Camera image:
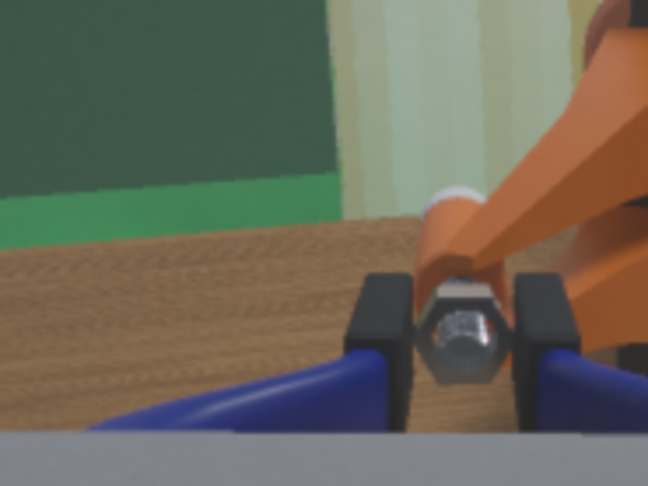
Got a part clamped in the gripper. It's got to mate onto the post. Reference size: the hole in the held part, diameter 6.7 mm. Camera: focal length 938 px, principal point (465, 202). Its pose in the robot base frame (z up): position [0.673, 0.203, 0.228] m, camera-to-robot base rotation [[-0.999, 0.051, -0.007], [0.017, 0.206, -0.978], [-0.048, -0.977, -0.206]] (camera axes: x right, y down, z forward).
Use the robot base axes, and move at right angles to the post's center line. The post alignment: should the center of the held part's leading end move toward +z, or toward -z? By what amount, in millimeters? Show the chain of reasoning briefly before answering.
Move to the right ≈ 0.0 mm, along [-1.00, 0.00, -0.01]
Move away from the viewer ≈ 4.0 mm, along [0.01, 0.01, -1.00]
z: 0.0 × -0.01 + 4.0 × -1.0 = -4.0 mm
Final answer: -z, 4.0 mm

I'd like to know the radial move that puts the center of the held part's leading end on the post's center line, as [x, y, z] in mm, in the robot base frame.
[0.1, 0.0, -4.0]

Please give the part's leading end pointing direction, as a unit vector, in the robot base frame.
[0.04, -1.00, -0.05]

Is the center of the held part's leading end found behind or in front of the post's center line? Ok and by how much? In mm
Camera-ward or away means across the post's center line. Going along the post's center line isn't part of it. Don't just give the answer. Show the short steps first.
Leading end at (462, 327), post at (462, 357)
Gap along the axis ≈ 1.2 mm
Pushed straight on, it lands at (461, 323)
Its miss has a component of 33.7 px toward the viewer
Scale that way ≈ 8.5 px/mm
Offset = 33.7 / 8.5 = 4.0 mm
Final answer: In front, 4.0 mm

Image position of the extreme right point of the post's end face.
(488, 356)

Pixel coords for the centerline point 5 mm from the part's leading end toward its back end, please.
(464, 341)

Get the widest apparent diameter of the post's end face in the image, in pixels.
51 px

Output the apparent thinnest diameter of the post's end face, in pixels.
49 px

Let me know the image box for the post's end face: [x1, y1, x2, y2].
[437, 333, 488, 381]

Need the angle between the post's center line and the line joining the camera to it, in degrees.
21 degrees

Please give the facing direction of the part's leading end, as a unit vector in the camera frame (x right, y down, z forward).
[-0.05, -0.15, 0.99]

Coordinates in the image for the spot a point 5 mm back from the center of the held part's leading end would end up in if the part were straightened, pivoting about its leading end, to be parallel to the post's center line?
(462, 343)
